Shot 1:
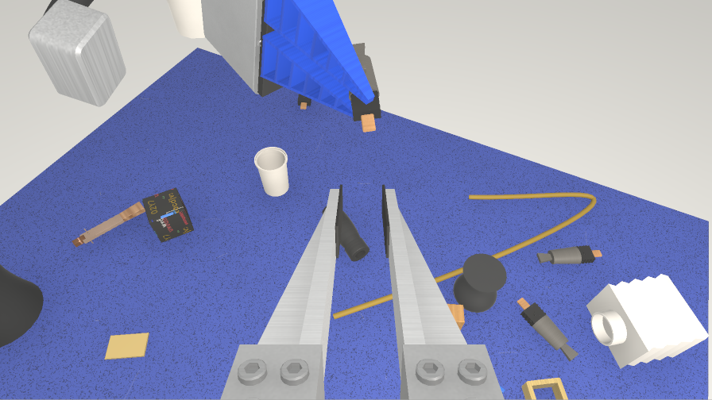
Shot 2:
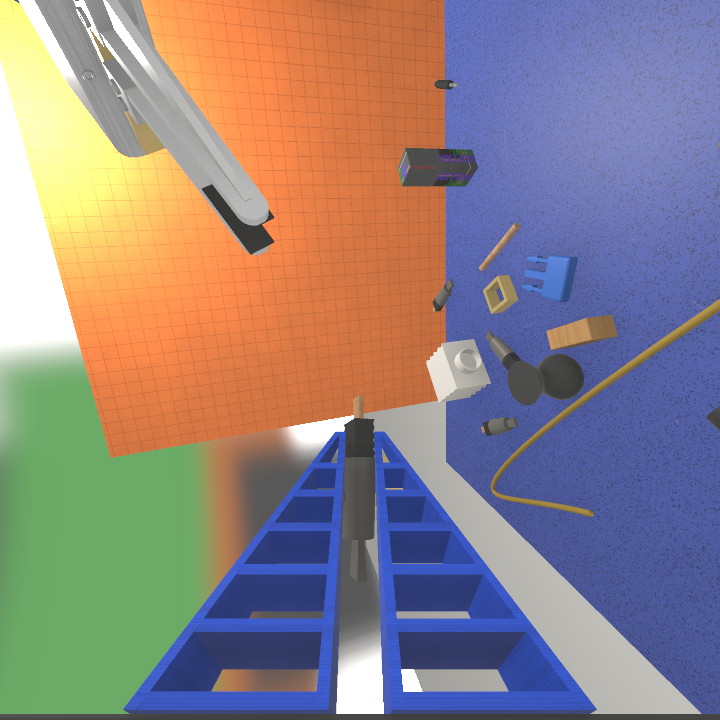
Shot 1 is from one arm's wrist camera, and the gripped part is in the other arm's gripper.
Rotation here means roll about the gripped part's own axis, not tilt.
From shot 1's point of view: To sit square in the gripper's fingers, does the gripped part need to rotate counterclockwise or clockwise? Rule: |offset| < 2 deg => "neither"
clockwise

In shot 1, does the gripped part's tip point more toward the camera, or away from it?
toward
